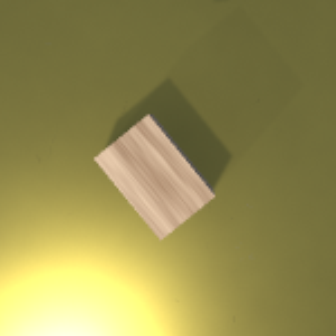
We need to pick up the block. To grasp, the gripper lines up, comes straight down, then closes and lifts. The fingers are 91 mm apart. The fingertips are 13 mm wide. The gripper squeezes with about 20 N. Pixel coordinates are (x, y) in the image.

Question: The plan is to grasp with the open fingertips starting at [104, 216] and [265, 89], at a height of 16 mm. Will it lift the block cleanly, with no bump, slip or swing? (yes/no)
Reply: yes
